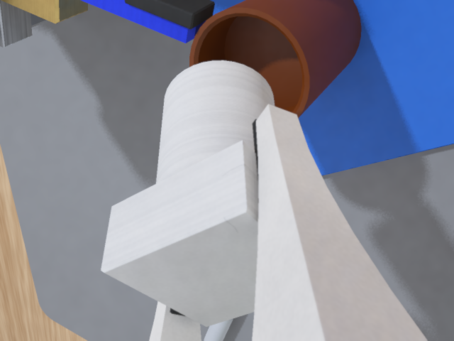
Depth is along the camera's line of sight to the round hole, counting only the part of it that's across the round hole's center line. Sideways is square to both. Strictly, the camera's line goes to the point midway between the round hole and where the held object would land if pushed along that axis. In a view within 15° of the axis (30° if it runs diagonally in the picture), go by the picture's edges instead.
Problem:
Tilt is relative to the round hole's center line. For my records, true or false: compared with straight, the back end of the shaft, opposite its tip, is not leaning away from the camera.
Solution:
True

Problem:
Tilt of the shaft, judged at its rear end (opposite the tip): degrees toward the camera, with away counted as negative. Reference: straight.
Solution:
11.1°

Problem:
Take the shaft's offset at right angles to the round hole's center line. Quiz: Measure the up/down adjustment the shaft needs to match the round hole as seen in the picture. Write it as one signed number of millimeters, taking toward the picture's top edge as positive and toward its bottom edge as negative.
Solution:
+2 mm

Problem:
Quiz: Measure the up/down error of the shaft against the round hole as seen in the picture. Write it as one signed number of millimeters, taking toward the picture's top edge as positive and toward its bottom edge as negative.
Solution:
-2 mm

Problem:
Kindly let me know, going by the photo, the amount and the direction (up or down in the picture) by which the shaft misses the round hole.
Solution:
Down, 2 mm

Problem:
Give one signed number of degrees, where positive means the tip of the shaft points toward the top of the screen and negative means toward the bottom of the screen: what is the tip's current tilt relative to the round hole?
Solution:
32.0
